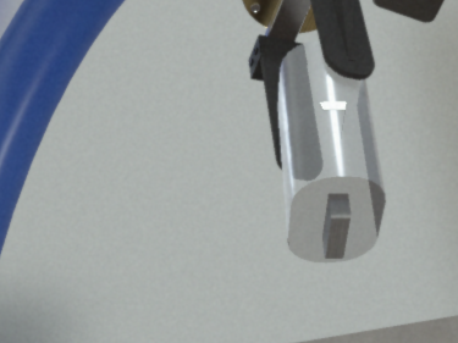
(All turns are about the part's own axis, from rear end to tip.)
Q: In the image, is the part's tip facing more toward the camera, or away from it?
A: toward
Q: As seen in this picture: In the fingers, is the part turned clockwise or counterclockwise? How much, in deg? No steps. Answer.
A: 17° counterclockwise
